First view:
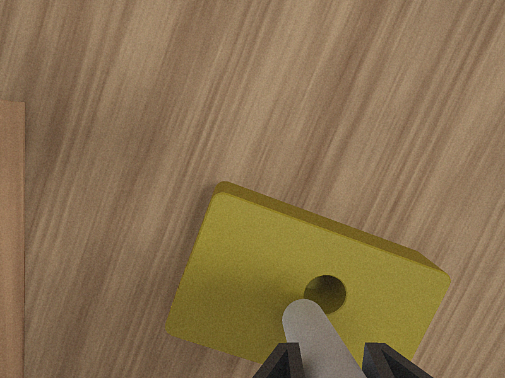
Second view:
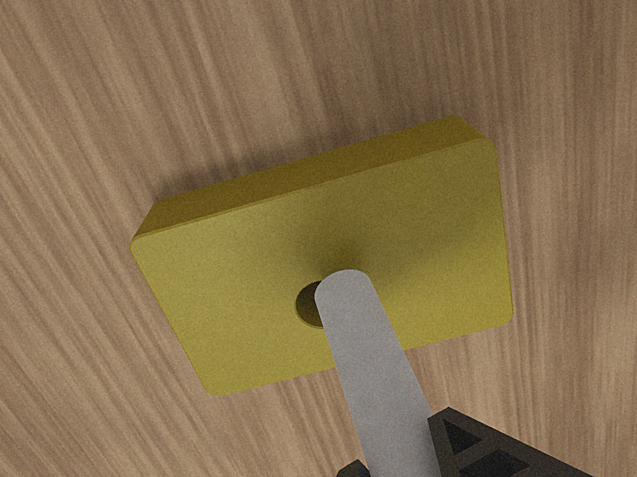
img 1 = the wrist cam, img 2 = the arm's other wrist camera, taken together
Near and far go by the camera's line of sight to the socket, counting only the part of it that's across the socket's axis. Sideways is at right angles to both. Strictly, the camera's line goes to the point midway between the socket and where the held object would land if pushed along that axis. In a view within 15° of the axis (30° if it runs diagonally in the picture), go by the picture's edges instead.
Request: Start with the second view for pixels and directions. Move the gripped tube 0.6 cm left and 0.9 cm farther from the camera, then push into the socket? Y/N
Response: No. Tilt the gripped tube's back end 9° left and 11° closer to the camera, pivoting on its leading end. Then make that move, and push it straight in.
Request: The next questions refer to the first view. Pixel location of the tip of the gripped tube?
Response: [303, 320]
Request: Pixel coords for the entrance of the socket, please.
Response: [325, 295]
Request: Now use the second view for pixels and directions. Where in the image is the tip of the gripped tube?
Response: [343, 292]
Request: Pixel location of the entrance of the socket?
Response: [324, 305]
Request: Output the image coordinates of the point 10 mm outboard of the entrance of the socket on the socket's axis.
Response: [326, 327]
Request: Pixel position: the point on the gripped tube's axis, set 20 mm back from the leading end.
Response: [366, 351]
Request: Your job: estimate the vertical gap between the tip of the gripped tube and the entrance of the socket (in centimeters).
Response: 0.8
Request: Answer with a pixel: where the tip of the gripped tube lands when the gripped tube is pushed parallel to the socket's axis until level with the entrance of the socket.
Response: [340, 275]
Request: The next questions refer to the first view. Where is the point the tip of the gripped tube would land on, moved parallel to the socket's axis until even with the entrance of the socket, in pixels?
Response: [299, 308]
